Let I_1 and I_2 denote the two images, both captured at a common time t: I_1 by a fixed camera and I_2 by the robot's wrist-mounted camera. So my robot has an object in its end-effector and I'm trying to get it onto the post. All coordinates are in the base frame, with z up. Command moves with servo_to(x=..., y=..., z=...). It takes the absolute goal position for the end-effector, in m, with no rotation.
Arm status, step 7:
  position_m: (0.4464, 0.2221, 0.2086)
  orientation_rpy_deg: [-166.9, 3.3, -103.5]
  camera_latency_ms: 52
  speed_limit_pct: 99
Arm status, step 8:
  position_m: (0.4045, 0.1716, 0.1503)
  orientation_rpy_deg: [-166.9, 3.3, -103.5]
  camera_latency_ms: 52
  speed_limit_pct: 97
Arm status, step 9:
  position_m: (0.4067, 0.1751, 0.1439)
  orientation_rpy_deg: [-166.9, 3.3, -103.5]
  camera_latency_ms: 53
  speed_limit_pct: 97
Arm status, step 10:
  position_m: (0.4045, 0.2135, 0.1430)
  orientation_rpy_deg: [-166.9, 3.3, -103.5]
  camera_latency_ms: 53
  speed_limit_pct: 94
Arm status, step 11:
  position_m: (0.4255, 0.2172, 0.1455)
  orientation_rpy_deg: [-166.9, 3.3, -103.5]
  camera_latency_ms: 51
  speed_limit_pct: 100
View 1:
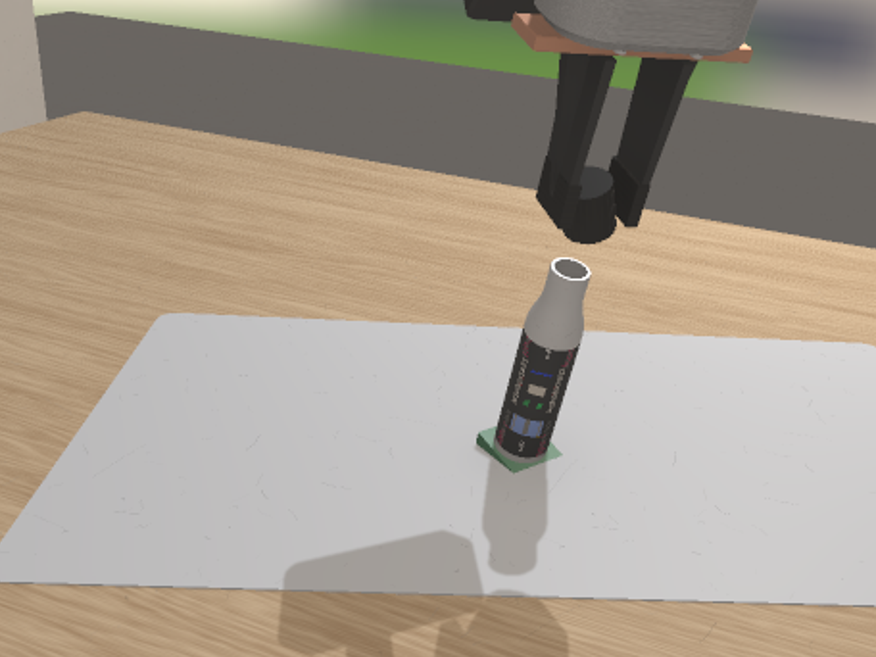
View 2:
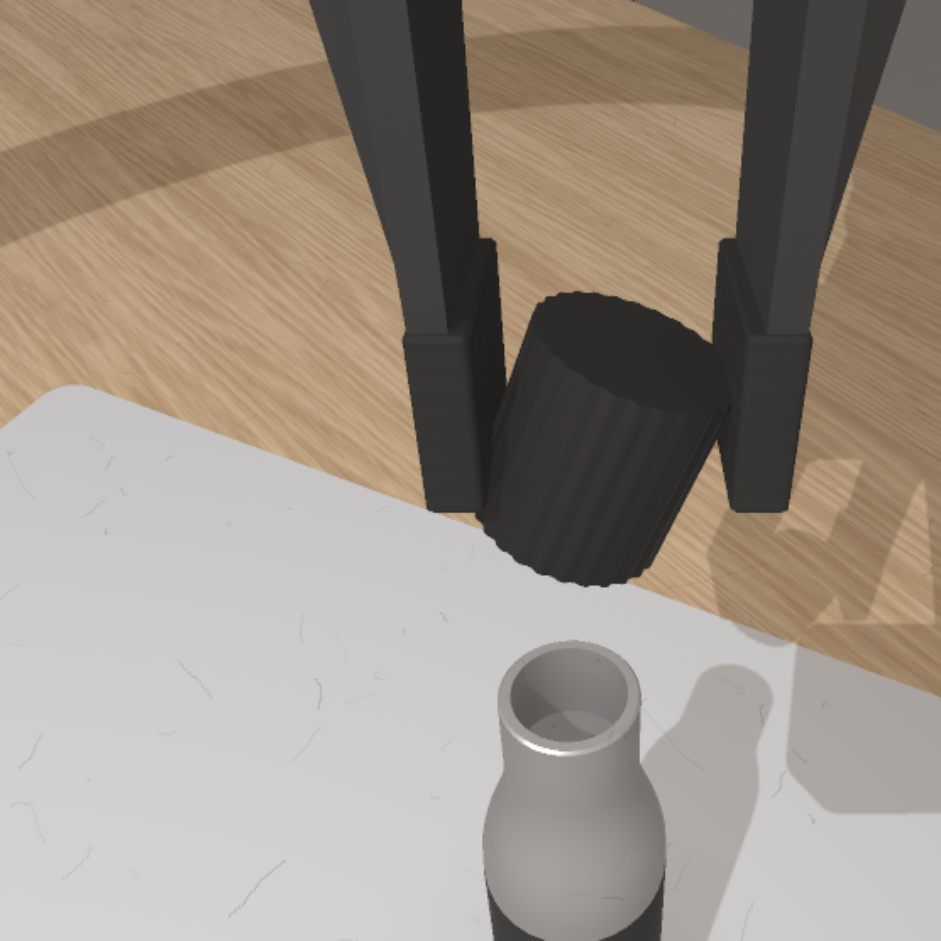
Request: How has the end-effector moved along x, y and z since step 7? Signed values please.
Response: (-0.0209, -0.0049, -0.0631)
